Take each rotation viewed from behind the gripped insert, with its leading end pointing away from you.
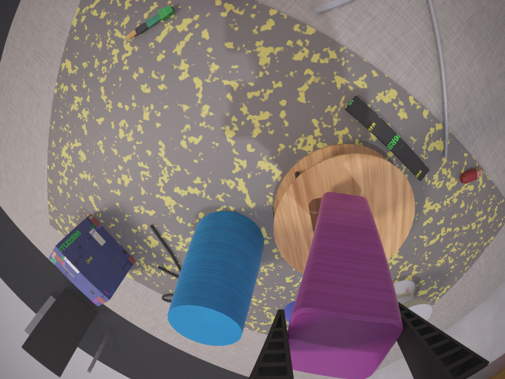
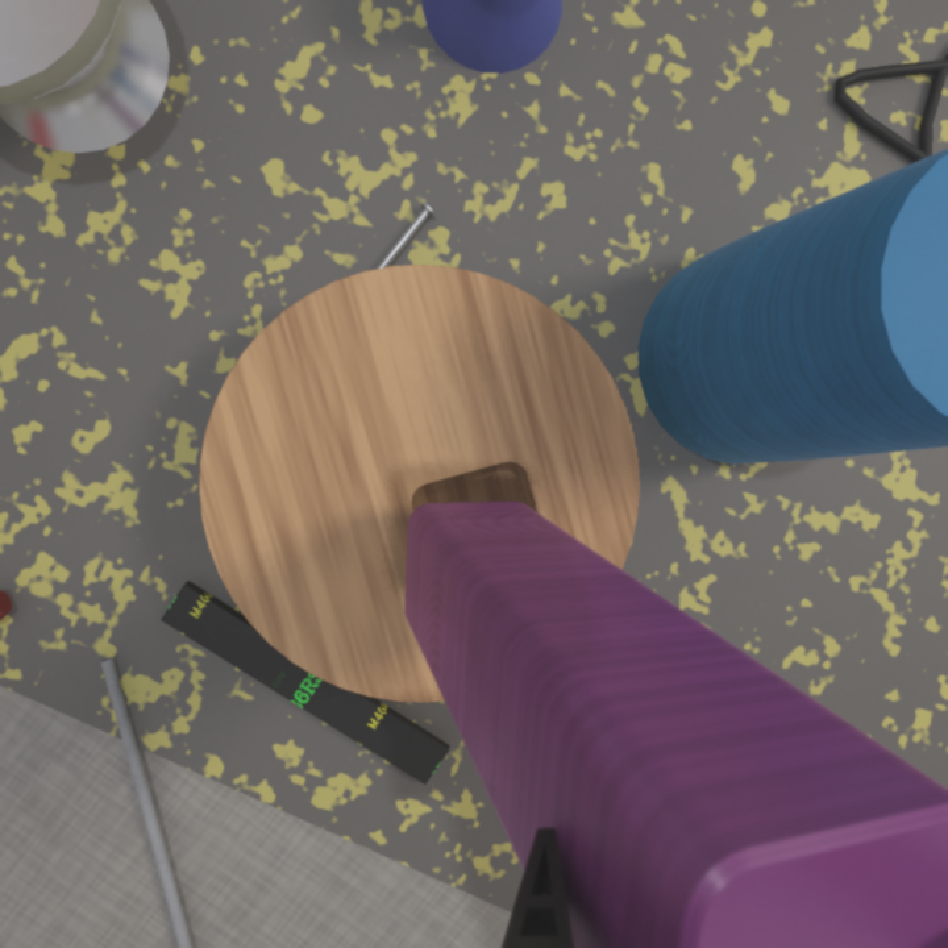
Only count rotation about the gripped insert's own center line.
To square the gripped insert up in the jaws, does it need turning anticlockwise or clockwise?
Anticlockwise
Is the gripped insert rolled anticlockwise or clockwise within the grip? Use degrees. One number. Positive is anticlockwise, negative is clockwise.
-5
